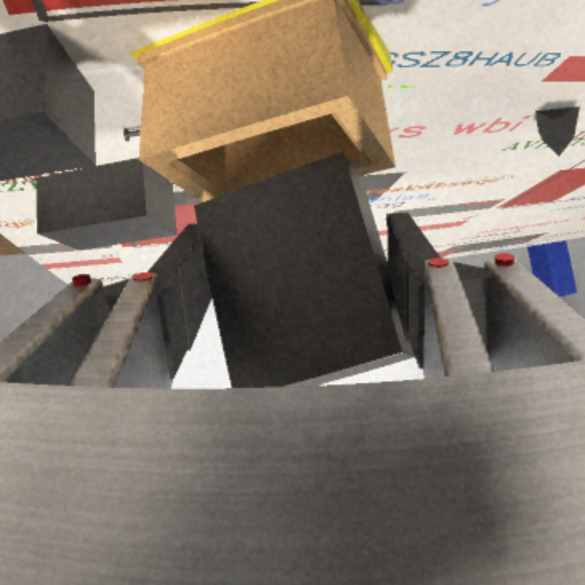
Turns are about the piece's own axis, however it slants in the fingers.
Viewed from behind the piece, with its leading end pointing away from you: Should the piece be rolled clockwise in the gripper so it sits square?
yes
